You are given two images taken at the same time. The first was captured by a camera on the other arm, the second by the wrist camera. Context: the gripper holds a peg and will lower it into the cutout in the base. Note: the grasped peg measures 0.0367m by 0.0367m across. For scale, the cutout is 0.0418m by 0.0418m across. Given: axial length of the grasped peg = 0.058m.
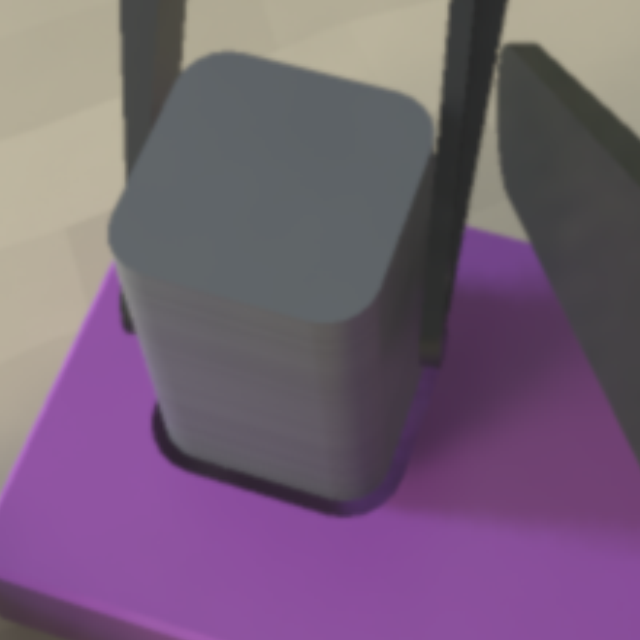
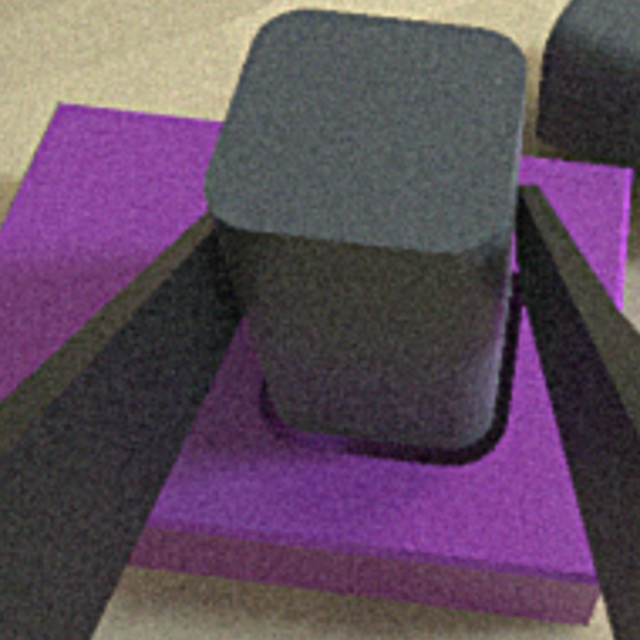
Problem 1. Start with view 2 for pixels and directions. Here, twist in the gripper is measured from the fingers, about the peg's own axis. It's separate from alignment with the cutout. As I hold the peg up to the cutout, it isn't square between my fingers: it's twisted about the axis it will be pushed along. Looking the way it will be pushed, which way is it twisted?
Clockwise

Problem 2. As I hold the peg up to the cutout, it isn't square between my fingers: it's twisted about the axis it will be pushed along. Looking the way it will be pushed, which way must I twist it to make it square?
Counterclockwise

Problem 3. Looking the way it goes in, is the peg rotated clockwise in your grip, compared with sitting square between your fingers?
Yes
